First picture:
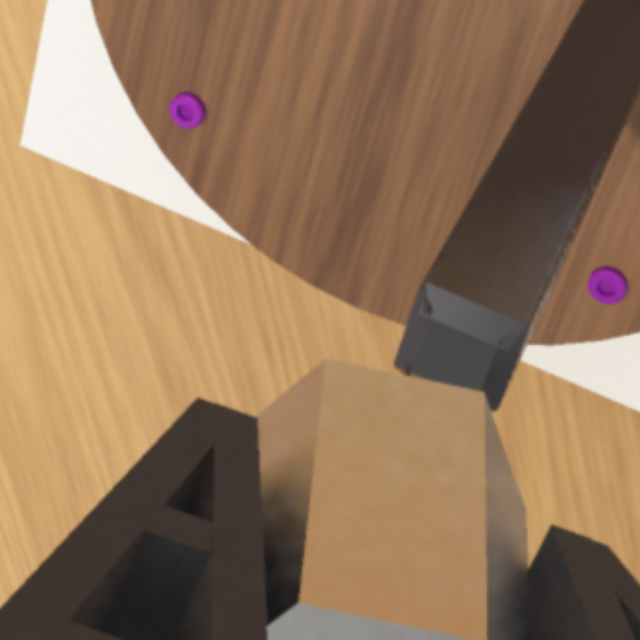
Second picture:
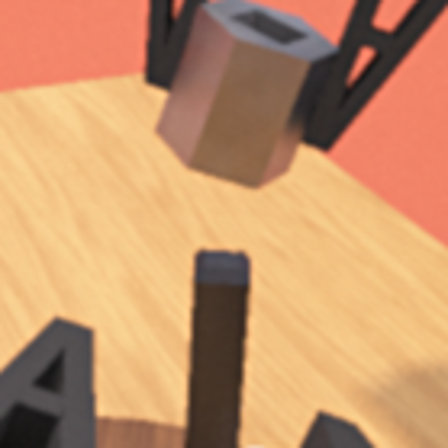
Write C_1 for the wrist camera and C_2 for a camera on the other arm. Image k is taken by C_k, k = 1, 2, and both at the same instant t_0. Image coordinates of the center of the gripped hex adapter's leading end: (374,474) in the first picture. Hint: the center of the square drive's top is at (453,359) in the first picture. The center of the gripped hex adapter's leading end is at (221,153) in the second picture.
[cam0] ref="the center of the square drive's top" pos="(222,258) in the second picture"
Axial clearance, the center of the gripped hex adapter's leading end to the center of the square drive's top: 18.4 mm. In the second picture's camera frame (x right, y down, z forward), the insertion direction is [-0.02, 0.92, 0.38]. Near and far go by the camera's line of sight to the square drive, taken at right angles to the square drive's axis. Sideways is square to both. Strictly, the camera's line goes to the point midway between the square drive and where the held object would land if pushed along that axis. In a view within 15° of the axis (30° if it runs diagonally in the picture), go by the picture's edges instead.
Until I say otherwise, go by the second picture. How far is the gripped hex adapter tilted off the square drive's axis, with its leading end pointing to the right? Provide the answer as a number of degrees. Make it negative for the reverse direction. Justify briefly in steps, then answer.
Leading end at (221,153)
20 mm back along its center line: (264,42)
If it were straight, that would be at (227,34)
The difference has a component of 36.8 px to the right
At about 6.59 px/mm, that's 36.8 / 6.59 = 5.6 mm
Its tail end leans asin(5.6 / 20) = 16° that way, so its leading end points to the left
Final answer: -16
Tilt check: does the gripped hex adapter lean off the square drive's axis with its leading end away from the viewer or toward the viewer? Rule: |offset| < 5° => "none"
none
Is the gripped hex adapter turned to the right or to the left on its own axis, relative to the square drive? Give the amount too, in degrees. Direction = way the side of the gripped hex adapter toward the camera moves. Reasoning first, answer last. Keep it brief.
Across its leading end, its midline runs from (171,124) to (273,182)
Matched to the square drive, that would run from (162,134) to (279,171)
So it's rolled about 28° to the left
Final answer: Left, 28°
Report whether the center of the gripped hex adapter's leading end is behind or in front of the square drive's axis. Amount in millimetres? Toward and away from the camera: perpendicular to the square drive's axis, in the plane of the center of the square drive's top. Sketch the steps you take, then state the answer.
The second picture: leading end at (221,153), square drive at (222,258)
The first picture: leading end at (374,474), square drive at (453,359)
Let g be the gap along the axis, d the offset away from the second picture's camera, and s the offset to the right in the second picture
s ≈ -1.2 mm
In the second picture it looks 16.7 mm out along the axis: 0.87 g + 0.5 d = 16.7
In the first picture it looks 10.0 mm out along the axis: 0.6 g - 0.79 d - 0.07 s = 10.0
Solving: g = 18.4 mm, d = 1.4 mm
Final answer: Behind, 1.4 mm
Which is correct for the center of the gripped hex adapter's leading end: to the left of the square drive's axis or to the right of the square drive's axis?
Left
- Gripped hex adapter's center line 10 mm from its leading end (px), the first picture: (367,578)
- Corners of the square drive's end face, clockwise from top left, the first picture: (422,303), (512,342), (484,414), (397,376)
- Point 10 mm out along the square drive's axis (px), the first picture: (417,430)
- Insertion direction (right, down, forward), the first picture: [0.35, -0.40, 0.85]
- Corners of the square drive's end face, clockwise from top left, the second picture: (199,245), (246,248), (246,272), (198,269)
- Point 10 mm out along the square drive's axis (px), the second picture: (225,204)
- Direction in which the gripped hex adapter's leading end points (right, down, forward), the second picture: [-0.30, 0.87, 0.39]
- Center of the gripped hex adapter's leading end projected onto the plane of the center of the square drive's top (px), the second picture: (215,253)
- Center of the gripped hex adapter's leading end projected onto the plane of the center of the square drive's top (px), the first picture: (444,339)
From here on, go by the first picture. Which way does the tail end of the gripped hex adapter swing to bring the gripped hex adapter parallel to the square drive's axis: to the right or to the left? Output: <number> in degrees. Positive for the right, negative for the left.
-16
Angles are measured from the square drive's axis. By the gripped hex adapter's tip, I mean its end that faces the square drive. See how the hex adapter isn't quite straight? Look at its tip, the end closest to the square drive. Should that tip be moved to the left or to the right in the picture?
Right
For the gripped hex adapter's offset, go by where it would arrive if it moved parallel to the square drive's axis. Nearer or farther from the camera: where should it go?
farther
